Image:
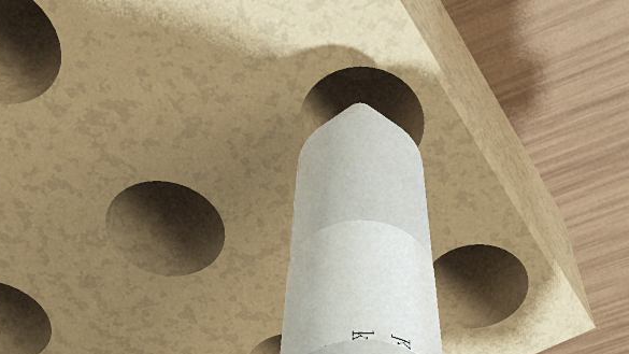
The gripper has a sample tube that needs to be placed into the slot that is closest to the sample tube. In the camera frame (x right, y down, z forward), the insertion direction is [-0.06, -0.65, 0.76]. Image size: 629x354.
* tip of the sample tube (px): (360, 115)
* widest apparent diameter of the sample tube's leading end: 29 px
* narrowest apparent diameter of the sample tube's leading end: 25 px
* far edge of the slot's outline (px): (362, 177)
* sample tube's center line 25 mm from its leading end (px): (360, 207)
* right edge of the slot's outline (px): (424, 124)
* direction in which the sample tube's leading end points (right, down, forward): [-0.06, -0.65, 0.76]
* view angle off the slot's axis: 29 degrees
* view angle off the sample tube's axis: 29 degrees
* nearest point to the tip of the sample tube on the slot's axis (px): (362, 151)
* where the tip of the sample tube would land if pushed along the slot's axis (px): (359, 89)
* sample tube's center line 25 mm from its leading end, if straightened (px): (360, 207)

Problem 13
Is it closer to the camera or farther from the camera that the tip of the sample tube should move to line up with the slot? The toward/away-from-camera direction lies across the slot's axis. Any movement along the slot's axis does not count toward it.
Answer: farther

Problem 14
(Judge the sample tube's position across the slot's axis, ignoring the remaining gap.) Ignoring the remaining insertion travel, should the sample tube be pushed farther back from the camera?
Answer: Yes.
